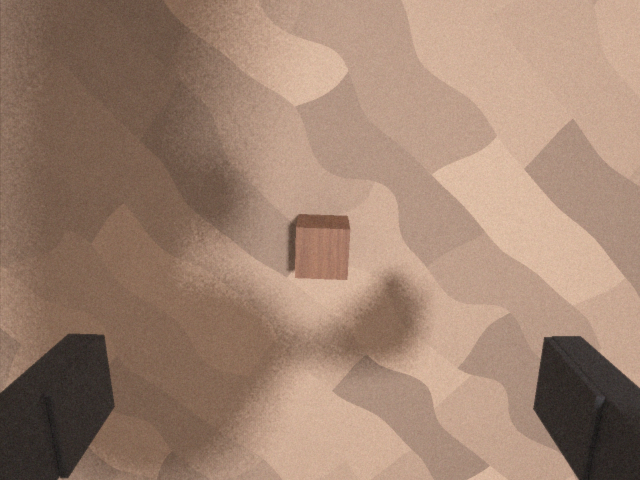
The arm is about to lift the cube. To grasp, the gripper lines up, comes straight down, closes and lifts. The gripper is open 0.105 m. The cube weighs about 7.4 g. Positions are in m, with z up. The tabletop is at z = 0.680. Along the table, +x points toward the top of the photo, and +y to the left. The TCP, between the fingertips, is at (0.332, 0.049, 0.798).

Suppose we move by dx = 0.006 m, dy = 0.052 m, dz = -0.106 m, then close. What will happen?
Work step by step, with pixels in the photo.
Open fingertips: (90, 227) and (324, 228)
Their height above the table: 0.012 m
Way in: a finger hits the cube at (325, 256).
Answer: A finger hits the cube on the way in.
